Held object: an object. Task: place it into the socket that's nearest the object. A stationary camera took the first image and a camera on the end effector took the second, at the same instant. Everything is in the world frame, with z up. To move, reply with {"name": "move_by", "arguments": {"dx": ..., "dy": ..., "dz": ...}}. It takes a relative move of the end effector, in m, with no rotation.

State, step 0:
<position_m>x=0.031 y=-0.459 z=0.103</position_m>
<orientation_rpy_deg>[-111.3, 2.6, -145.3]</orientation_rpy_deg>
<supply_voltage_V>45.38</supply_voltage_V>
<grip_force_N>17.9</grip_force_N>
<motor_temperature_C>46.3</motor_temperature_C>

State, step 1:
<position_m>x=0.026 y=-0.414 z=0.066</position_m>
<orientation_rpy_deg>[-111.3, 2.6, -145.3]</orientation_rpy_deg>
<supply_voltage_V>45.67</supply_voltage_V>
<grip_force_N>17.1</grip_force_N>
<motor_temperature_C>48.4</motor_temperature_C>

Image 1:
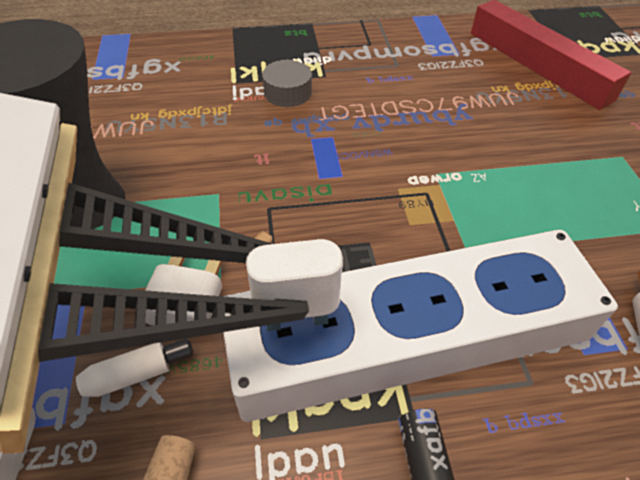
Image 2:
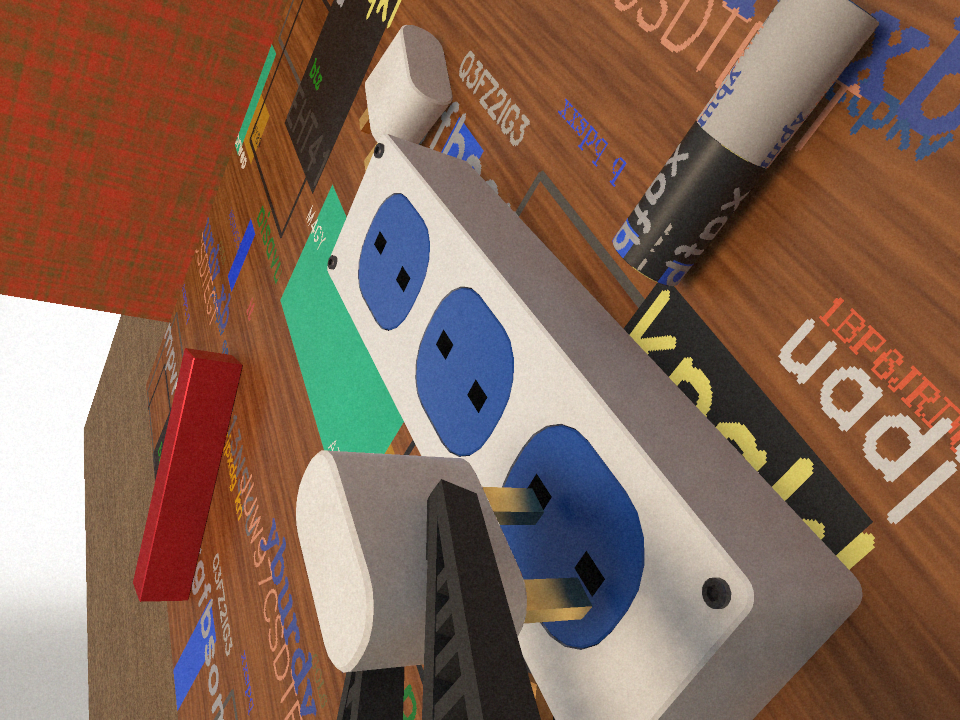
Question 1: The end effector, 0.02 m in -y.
{"name": "move_by", "arguments": {"dx": 0.000, "dy": -0.020, "dz": 0.000}}
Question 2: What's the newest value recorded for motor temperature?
48.4 C
